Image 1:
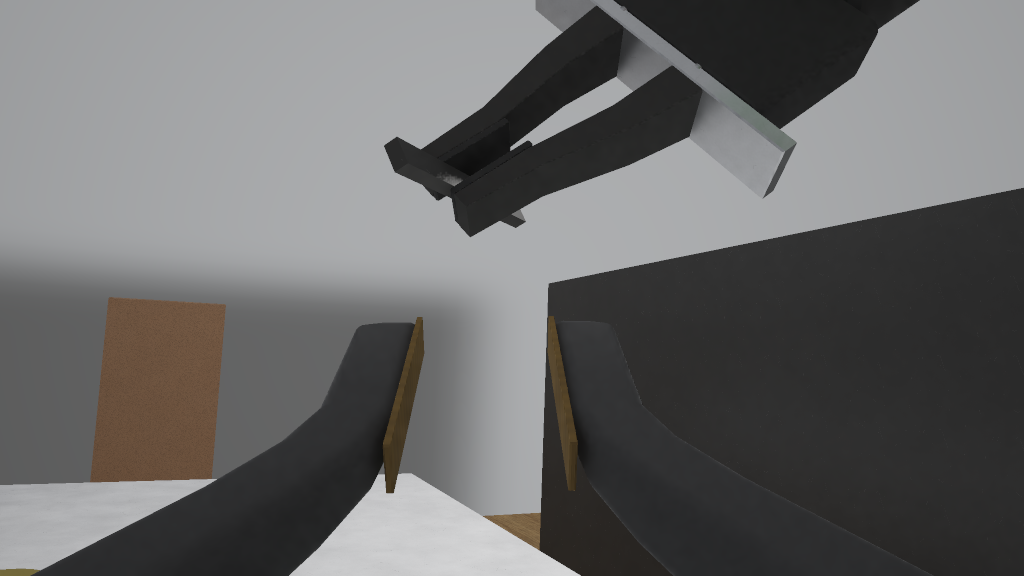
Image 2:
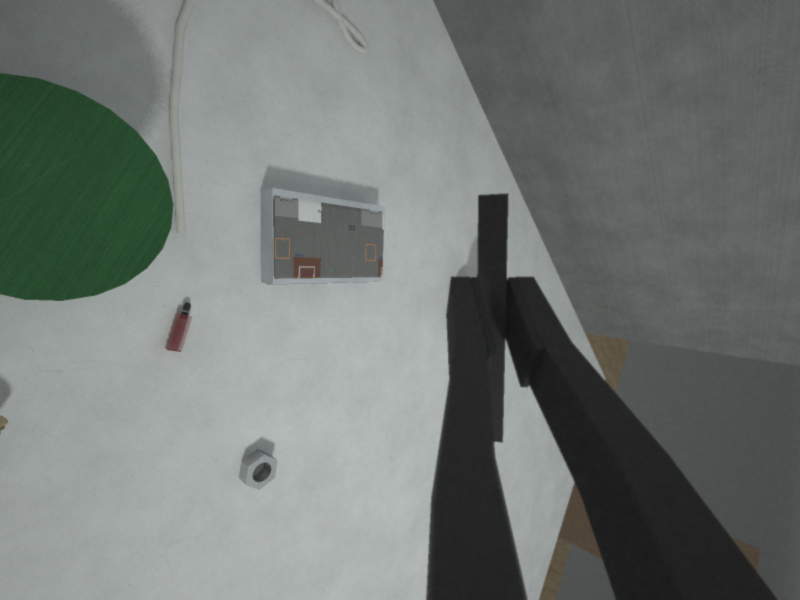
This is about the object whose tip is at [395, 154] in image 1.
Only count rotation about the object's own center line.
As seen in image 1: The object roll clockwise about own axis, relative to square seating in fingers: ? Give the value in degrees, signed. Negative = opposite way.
18
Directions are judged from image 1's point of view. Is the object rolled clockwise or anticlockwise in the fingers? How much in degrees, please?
18° clockwise
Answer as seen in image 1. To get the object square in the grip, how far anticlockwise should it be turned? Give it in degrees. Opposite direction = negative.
18
